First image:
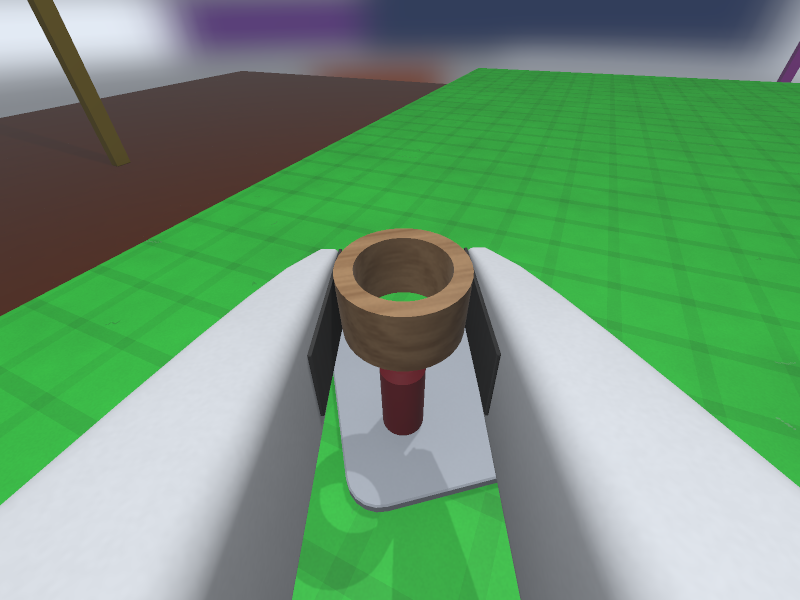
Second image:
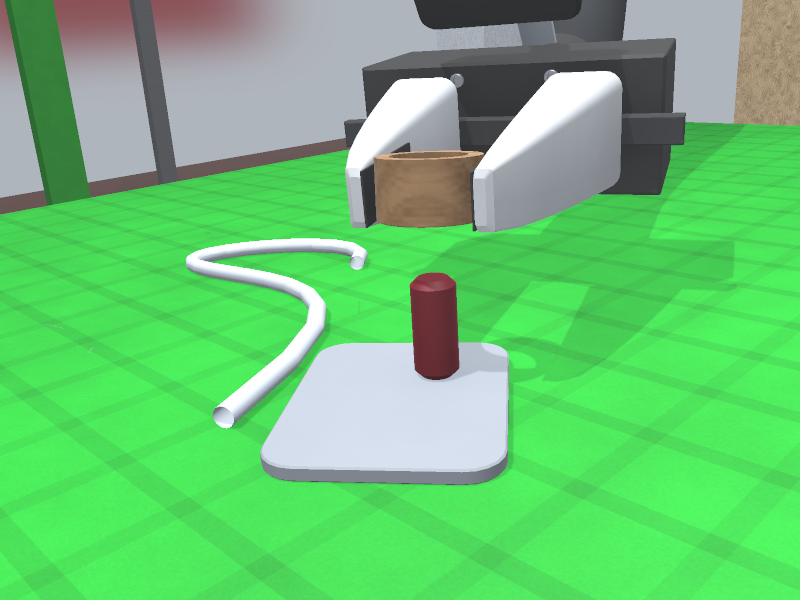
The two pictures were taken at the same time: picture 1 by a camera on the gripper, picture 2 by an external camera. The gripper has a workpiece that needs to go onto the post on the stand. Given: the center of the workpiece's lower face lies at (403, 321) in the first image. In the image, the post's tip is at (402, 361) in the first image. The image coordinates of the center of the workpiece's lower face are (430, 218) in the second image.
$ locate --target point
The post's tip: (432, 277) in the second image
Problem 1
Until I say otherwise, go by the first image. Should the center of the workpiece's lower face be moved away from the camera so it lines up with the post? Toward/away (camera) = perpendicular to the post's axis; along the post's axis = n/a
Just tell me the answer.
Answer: yes
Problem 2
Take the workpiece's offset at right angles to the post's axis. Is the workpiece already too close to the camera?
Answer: Yes
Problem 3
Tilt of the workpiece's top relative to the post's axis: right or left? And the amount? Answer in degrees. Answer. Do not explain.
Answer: 0°
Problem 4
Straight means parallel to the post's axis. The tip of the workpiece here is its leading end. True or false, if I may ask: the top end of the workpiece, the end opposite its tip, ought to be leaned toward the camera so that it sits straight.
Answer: False
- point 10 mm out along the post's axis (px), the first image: (402, 335)
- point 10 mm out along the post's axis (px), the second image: (430, 242)
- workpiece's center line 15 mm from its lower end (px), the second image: (428, 163)
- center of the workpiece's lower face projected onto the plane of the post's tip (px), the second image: (433, 275)
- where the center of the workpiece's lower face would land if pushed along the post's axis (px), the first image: (403, 365)
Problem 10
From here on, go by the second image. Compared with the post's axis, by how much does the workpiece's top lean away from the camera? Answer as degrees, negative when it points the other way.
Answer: 4
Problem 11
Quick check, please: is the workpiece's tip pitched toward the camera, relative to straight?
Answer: Yes
